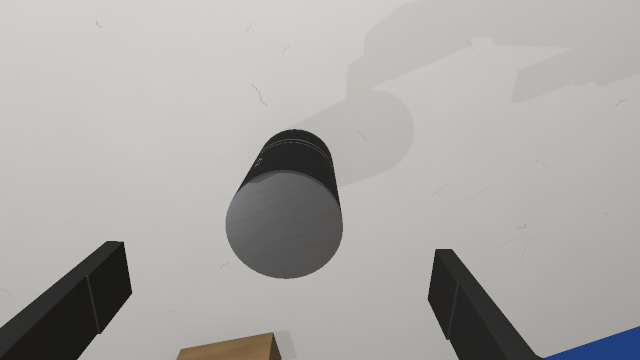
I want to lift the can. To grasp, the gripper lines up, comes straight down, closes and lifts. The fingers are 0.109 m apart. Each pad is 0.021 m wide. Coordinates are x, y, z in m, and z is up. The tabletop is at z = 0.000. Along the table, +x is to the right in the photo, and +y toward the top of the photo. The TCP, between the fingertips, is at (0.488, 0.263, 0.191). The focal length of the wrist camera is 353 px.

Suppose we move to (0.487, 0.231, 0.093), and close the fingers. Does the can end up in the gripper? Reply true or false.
true

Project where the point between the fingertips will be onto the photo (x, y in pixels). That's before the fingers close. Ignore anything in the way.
(295, 228)

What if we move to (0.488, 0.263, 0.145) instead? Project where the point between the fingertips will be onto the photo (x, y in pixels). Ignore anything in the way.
(289, 216)

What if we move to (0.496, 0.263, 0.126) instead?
(307, 201)
